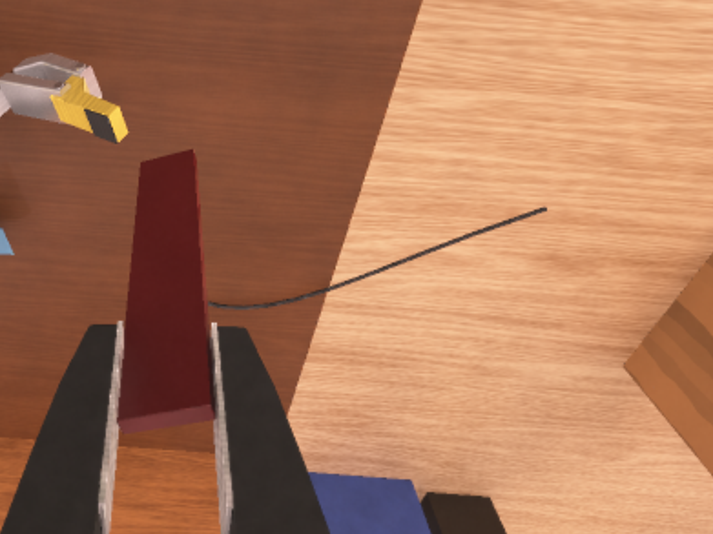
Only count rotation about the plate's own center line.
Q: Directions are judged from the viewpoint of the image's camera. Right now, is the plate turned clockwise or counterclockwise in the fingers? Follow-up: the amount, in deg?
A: counterclockwise, 16 degrees
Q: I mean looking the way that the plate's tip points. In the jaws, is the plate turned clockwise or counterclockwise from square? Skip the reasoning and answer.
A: counterclockwise
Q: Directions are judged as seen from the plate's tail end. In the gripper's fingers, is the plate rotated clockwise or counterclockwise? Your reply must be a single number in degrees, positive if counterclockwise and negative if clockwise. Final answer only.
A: 16
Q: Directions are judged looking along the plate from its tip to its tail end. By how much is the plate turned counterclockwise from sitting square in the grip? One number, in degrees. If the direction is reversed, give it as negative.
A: -16
